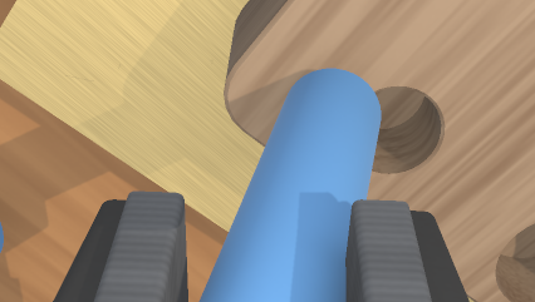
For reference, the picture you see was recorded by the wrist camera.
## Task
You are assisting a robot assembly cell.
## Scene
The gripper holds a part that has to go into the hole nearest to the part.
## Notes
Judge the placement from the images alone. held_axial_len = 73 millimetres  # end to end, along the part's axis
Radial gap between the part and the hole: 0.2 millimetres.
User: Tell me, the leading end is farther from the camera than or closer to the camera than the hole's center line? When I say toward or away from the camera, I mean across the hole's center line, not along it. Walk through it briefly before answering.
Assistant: Leading end at [332, 111], hole at [393, 133]
Gap along the axis ≈ 2.6 mm
Pushed straight in, it lands at [332, 105]
Its miss has a component of 40.6 px closer to the camera
Scale that way ≈ 5.17 px/mm
Offset = 40.6 / 5.17 = 7.9 mm
Answer: Closer
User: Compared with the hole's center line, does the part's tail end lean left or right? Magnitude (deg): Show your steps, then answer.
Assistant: Leading end at [332, 111]
30 mm back along its center line: [304, 204]
If it were straight, that would be at [343, 205]
The difference has a component of 37.3 px left
At about 7.19 px/mm, that's 37.3 / 7.19 = 5.2 mm
Its tail end leans asin(5.2 / 30) = 10° that way, so its leading end points right
Answer: Left, 10°
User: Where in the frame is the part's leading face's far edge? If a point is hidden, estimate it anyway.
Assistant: [339, 148]
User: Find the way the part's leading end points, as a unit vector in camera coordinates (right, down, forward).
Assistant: [0.21, -0.60, 0.78]
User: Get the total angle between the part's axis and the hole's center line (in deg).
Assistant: 10°
